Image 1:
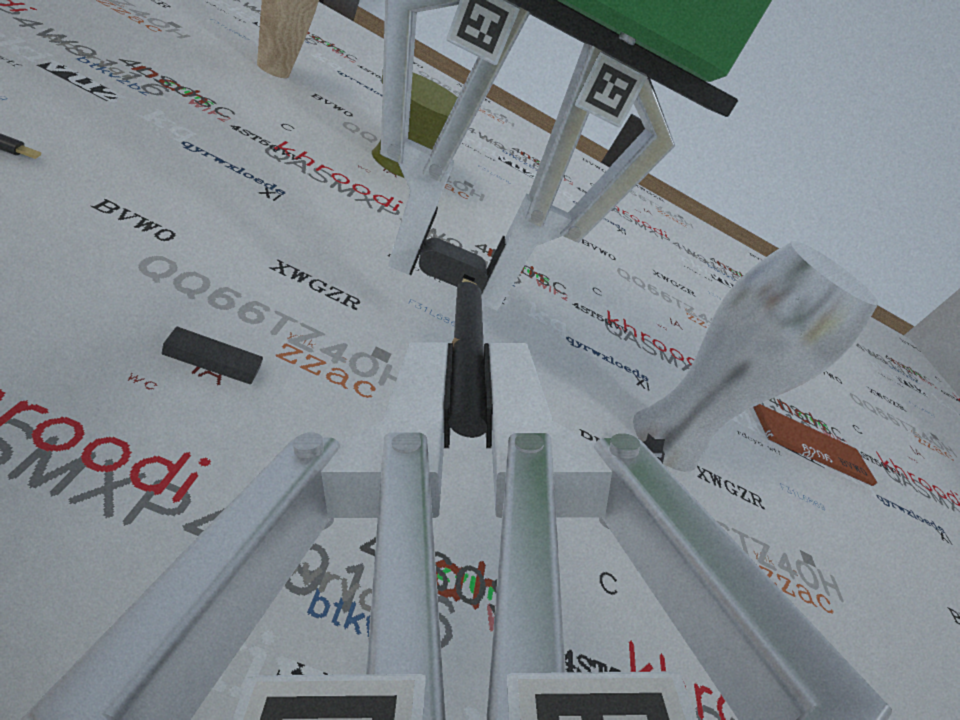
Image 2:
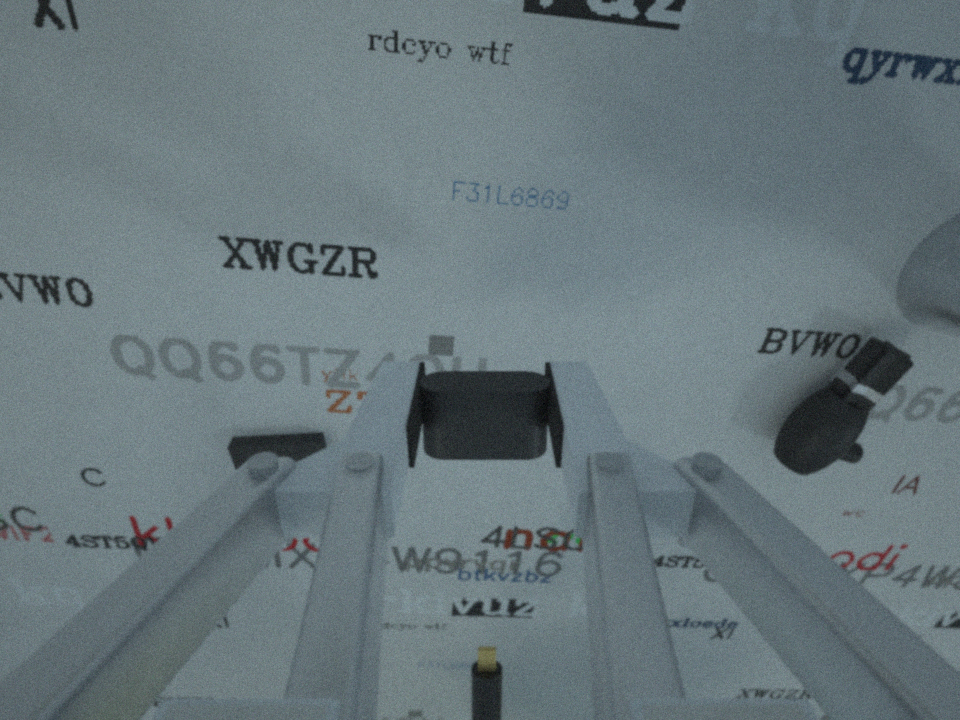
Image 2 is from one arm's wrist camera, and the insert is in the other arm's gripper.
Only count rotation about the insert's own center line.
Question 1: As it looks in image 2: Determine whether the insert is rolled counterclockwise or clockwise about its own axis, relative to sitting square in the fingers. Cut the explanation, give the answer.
counterclockwise
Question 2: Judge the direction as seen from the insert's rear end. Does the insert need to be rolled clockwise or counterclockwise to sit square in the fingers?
counterclockwise
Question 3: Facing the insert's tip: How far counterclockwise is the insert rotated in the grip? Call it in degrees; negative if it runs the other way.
23
